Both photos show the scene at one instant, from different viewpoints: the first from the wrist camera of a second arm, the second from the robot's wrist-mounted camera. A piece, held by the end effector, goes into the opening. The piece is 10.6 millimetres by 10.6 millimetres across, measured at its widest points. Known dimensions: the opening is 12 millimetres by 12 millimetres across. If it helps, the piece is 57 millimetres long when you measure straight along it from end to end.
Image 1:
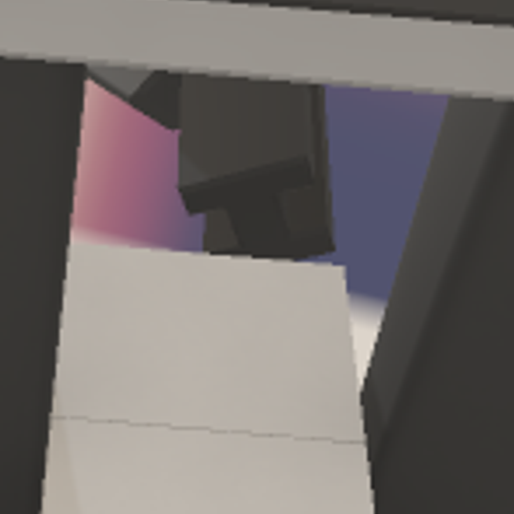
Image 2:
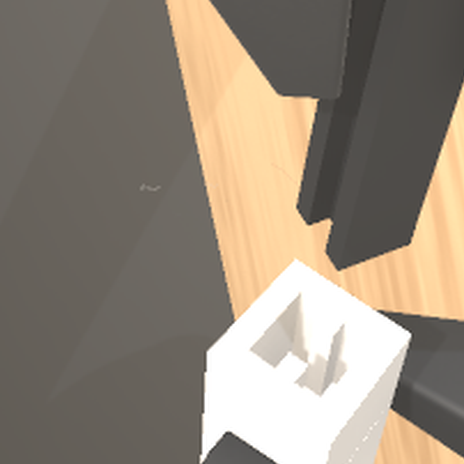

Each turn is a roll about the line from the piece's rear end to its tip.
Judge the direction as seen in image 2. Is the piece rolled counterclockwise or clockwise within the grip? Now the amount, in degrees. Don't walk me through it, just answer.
31.0 degrees counterclockwise
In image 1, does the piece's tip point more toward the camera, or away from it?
Toward
